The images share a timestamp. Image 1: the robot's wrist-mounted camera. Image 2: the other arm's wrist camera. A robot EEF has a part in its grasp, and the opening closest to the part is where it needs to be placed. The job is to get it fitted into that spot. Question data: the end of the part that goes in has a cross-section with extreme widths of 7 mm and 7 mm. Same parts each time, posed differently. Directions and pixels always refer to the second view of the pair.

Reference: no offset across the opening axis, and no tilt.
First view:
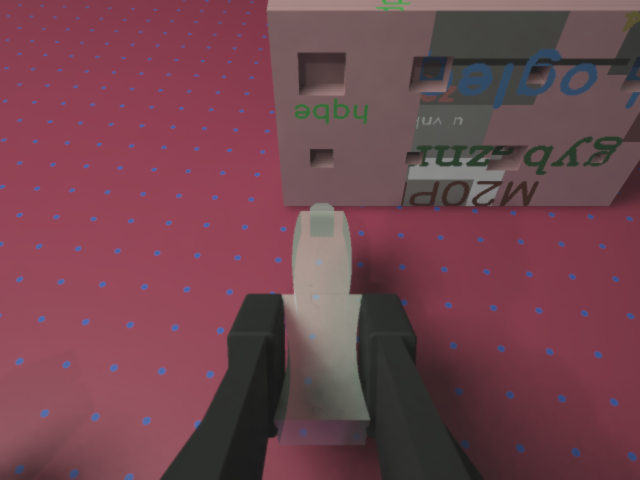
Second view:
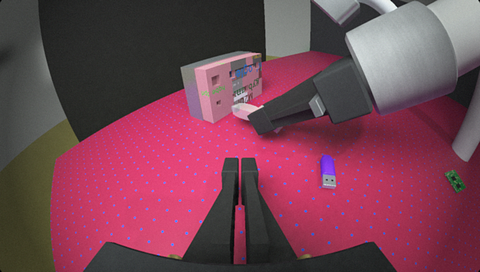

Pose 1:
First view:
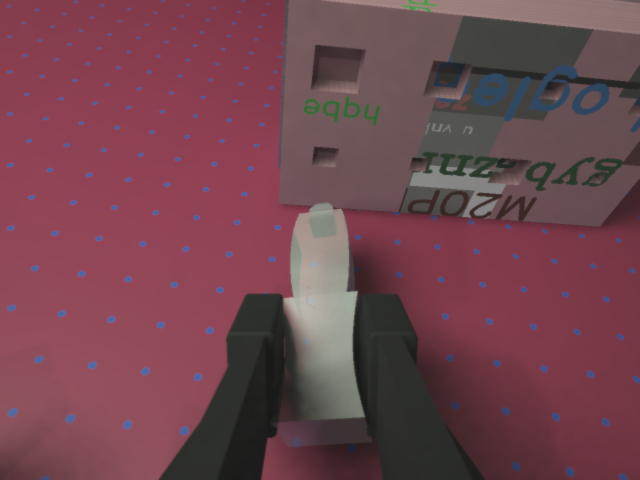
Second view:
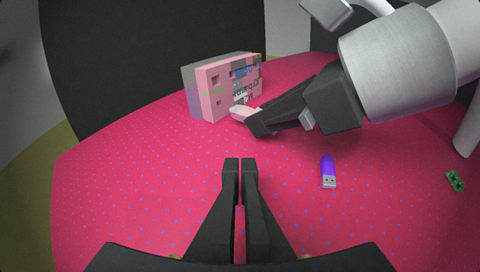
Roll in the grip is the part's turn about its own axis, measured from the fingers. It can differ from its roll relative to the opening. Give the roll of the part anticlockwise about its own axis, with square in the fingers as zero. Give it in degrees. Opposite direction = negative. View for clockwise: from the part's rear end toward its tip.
10
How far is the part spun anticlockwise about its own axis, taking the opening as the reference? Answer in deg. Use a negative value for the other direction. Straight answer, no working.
16
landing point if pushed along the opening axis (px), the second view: (219, 106)
